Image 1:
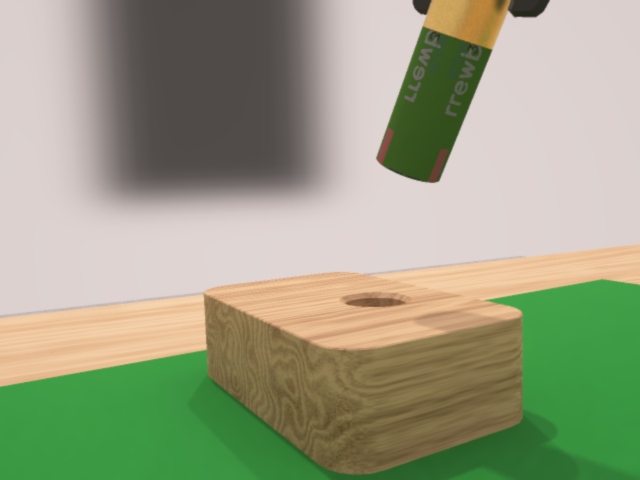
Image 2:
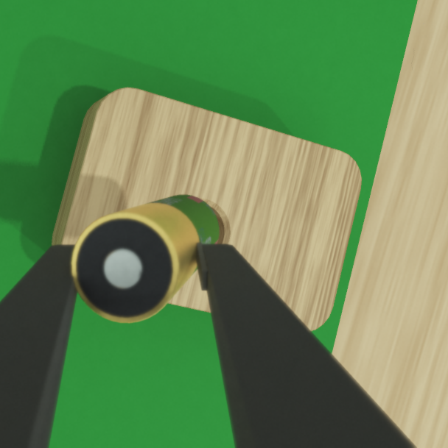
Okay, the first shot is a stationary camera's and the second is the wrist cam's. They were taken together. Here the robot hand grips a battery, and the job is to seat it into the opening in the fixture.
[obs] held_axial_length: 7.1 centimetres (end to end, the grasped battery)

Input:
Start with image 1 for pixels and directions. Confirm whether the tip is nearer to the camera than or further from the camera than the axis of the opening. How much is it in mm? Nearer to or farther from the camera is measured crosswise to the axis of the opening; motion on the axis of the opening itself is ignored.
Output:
nearer, 15.7 mm

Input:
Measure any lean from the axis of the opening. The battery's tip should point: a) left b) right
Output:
b

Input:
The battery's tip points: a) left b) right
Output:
a

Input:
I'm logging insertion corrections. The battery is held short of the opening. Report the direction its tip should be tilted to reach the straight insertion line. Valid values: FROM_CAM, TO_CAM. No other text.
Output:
TO_CAM

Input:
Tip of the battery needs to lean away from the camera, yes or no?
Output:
No
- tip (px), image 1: [407, 169]
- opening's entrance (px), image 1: [375, 299]
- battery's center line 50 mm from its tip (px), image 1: [470, 4]
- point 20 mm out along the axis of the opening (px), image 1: [373, 242]
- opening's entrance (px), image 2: [198, 232]
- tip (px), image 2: [183, 230]
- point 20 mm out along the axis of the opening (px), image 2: [216, 238]
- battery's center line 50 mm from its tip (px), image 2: [146, 253]
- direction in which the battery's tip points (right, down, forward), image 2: [0.18, -0.01, 0.98]
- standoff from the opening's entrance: 44.4 mm
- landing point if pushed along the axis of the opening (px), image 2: [148, 218]
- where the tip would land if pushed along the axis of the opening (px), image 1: [409, 309]

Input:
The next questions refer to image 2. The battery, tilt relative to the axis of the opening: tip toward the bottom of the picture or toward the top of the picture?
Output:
up

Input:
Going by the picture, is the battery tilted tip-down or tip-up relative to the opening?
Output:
tip-up
